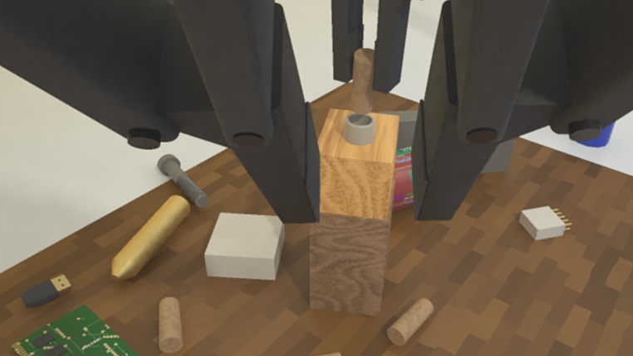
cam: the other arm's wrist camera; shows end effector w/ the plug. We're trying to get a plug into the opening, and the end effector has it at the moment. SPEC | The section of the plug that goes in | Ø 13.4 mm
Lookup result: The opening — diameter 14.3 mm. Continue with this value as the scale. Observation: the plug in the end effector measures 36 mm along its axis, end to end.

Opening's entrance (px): [360, 119]
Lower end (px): [361, 107]
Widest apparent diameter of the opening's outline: 24 px
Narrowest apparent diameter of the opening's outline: 12 px
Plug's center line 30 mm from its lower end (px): [366, 65]
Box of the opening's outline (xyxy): [348, 113, 372, 125]
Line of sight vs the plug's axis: 49°
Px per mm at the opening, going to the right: 1.7
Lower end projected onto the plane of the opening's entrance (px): [360, 119]

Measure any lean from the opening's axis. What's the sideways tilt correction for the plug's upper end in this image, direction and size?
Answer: Left, 3°

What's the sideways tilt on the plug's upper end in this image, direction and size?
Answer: Right, 3°

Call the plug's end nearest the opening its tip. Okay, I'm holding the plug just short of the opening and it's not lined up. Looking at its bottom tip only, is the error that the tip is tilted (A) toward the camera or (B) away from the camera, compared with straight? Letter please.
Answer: B

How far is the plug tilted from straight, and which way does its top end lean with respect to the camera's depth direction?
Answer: 15 degrees, top end toward the camera

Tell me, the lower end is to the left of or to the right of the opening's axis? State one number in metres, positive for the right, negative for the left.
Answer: 0.0002
